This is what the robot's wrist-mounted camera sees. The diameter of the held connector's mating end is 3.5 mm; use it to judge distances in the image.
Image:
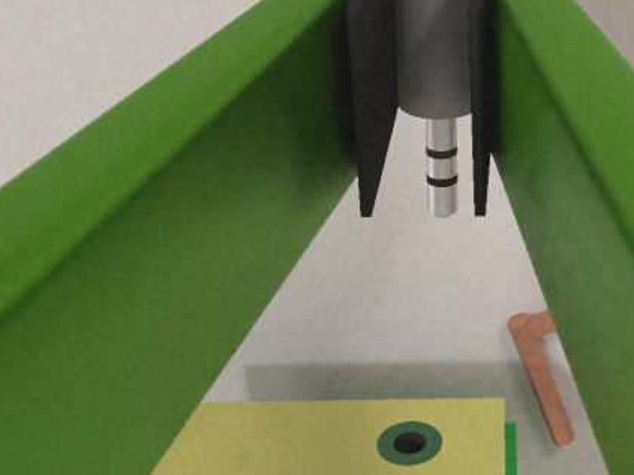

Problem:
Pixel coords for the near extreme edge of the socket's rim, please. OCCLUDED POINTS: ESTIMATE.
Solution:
[409, 454]
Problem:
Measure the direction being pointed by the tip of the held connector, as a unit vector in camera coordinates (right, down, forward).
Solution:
[0.00, 0.94, 0.35]
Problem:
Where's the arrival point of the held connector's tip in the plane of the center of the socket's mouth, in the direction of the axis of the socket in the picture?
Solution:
[451, 440]
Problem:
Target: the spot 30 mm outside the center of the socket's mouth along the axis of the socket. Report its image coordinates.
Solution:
[399, 229]
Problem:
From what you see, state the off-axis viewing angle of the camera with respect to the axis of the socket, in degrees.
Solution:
50.6
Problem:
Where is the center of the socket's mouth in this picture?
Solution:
[409, 443]
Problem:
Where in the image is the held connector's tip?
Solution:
[443, 212]
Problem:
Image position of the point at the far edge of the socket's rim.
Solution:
[409, 432]
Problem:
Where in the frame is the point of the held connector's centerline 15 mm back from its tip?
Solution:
[440, 92]
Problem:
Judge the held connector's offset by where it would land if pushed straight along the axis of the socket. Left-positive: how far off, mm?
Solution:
-5.1 mm
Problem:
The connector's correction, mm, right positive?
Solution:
-5.1 mm
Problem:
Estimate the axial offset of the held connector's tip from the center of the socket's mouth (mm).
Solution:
31.9
